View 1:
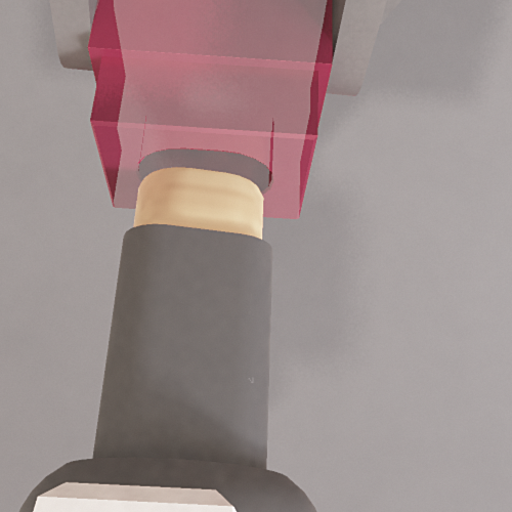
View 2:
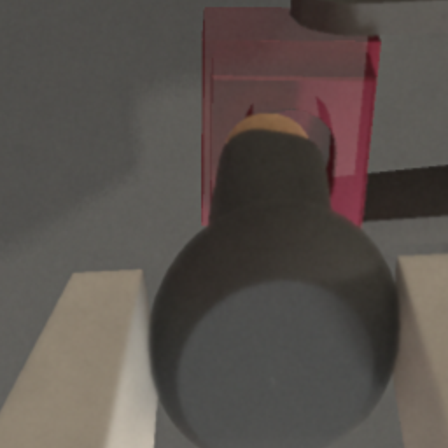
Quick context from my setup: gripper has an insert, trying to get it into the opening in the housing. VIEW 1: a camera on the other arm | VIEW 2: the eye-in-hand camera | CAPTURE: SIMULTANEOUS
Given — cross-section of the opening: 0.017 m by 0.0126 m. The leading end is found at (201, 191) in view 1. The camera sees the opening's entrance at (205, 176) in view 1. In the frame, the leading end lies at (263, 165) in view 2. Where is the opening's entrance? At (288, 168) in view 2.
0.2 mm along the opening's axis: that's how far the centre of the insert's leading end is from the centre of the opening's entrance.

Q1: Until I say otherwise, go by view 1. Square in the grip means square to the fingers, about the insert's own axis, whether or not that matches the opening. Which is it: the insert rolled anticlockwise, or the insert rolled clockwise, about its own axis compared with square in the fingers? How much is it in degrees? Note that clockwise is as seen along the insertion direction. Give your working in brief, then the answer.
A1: Across its leading end, its midline runs from (143, 183) to (258, 198)
Square in the fingers, that would run from (143, 190) to (260, 192)
So it's rolled about 14° clockwise
Answer: Clockwise, 14 deg

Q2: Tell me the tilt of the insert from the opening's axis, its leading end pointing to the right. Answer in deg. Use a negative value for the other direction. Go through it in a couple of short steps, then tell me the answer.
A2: Leading end at (201, 191)
30 mm back along its center line: (181, 429)
If it were straight, that would be at (179, 429)
The difference has a component of 2.4 px to the right
At about 9.06 px/mm, that's 2.4 / 9.06 = 0.3 mm
Its tail end leans asin(0.3 / 30) = 1° that way, so its leading end points to the left
Answer: -1

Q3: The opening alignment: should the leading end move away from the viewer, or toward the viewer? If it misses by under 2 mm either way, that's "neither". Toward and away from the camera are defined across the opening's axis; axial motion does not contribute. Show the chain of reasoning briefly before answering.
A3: View 1: leading end at (201, 191), opening at (205, 176)
View 2: leading end at (263, 165), opening at (288, 168)
Let g be the gap along the axis, d the offset away from view 1's camera, and s the offset to the right in view 1
s ≈ -0.2 mm
In view 1 it looks 1.9 mm out along the axis: 0.87 g + 0.48 d = 1.9
In view 2 it looks -3.4 mm across the axis (right is positive): -0.98 d - 0.19 s = -3.4
Solving: g = 0.2 mm, d = 3.5 mm
Answer: Toward

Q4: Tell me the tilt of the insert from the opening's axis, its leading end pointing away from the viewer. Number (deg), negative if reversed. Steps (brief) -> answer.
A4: If it were straight, the insert would be seen about 62° from end-on
It's seen about 62° from end-on
Its tail end leans 62 - 62 = 0°
Answer: 0

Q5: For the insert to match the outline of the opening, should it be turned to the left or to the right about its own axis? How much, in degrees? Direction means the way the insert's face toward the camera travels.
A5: Left, 9 deg

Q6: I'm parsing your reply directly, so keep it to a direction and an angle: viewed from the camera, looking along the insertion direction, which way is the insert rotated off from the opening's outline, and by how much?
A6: clockwise 9°

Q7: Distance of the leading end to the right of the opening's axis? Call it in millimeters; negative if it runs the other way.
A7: -0.2
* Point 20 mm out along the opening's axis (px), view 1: (190, 330)
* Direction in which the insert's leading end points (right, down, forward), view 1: [0.04, -0.87, 0.50]
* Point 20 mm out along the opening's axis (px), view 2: (295, 241)
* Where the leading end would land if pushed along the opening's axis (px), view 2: (263, 165)
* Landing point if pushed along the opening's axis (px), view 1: (201, 189)
